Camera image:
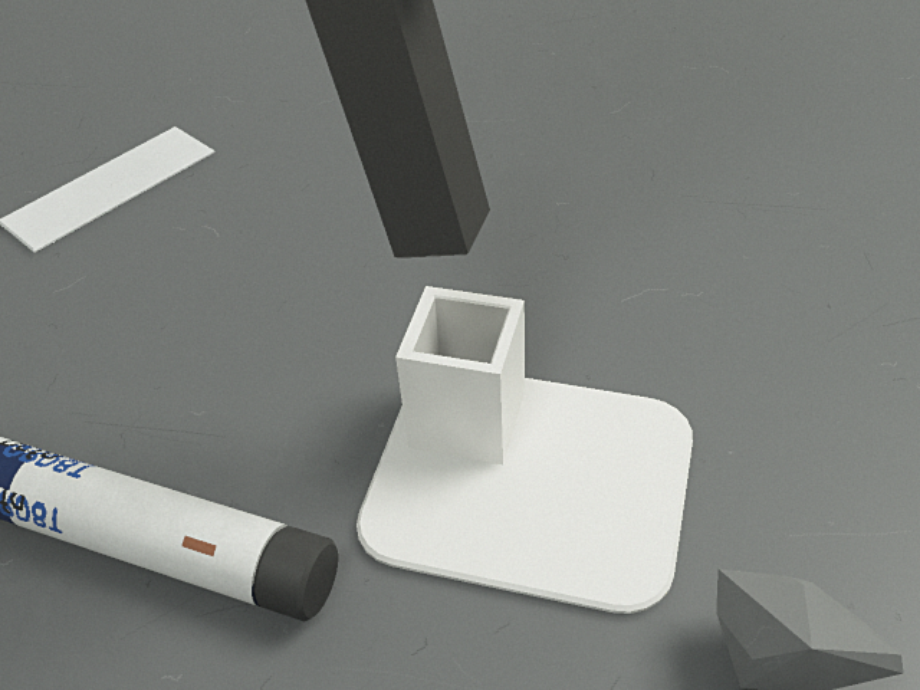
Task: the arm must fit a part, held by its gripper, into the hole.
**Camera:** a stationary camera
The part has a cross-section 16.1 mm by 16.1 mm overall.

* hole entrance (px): [461, 328]
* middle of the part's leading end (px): [444, 236]
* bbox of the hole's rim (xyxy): [412, 296, 508, 362]
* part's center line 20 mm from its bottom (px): [417, 150]
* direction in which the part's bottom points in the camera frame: [0.25, 0.78, 0.57]
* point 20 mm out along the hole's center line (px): [457, 263]
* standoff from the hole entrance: 32.4 mm
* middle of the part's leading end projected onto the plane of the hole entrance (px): [452, 346]
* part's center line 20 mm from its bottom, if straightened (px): [437, 156]
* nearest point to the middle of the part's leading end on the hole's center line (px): [454, 218]

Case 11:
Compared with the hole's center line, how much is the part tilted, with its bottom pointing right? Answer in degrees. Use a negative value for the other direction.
+11

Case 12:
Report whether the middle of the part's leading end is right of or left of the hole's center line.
left

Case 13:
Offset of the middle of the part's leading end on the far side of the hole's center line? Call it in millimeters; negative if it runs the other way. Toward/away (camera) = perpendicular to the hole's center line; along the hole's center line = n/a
-5.8

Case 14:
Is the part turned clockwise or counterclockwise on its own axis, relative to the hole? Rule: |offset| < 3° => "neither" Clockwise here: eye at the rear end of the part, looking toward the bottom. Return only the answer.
neither

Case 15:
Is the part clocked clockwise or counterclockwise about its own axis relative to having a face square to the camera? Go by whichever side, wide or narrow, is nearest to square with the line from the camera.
clockwise

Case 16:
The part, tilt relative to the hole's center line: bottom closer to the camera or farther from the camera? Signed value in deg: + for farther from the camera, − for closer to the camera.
-10

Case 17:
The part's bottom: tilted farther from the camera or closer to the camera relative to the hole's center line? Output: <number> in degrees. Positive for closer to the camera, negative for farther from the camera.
+10
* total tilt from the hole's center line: 15°
